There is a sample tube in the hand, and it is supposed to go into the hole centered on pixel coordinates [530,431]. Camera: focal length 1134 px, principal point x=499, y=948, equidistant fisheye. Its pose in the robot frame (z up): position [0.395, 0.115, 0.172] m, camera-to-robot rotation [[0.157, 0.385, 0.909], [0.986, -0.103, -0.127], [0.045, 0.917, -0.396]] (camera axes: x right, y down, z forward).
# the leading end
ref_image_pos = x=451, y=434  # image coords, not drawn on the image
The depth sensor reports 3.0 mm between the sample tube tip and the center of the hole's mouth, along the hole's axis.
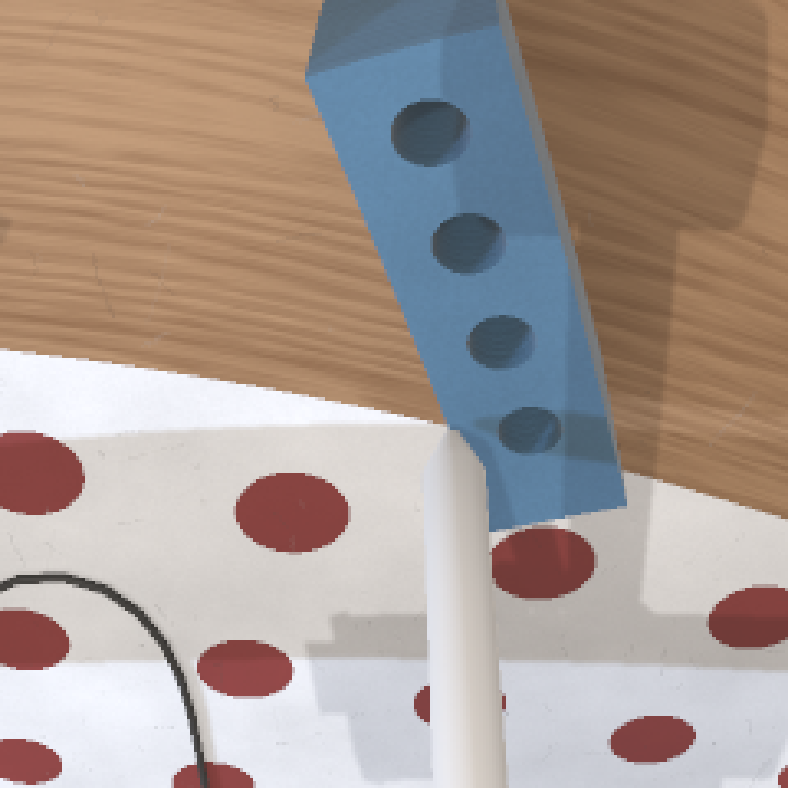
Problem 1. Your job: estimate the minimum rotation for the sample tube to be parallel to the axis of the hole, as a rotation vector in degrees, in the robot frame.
[0, -5, 0]
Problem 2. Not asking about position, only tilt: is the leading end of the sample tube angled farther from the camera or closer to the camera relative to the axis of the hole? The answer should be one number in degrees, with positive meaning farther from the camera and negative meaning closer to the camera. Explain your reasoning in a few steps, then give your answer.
Leading end at x=451, y=434
50 mm back along its center line: x=467, y=731
If it were straight, that would be at x=460, y=710
The difference has a component of 22.3 px farther from the camera
At about 4.76 px/mm, that's 22.3 / 4.76 = 4.7 mm
Its back end leans asin(4.7 / 50) = 5° that way, so its leading end points closer to the camera
=> -5
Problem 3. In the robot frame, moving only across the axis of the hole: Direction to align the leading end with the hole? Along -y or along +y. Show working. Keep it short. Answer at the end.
Move right ≈ 11.4 mm, along [0.12, 0.99, 0.00]
Move farther from the camera ≈ 2.9 mm, along [0.99, -0.12, 0.00]
y: 11.4 × 0.99 + 2.9 × -0.12 = 10.9 mm
=> +y
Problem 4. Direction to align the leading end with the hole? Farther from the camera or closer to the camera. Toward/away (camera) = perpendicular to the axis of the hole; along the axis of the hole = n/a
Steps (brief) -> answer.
Leading end at x=451, y=434, hole at x=530, y=431
Gap along the axis ≈ 3.0 mm
Pushed straight in, it lands at x=451, y=421
Its miss has a component of 14.5 px closer to the camera
Scale that way ≈ 5.03 px/mm
Offset = 14.5 / 5.03 = 2.9 mm
=> Farther
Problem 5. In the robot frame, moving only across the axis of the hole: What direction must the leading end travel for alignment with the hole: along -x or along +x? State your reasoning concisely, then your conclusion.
Move right ≈ 11.4 mm, along [0.12, 0.99, 0.00]
Move farther from the camera ≈ 2.9 mm, along [0.99, -0.12, 0.00]
x: 11.4 × 0.12 + 2.9 × 0.99 = 4.2 mm
=> +x
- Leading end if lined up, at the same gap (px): x=531, y=444
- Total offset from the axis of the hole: 11.8 mm
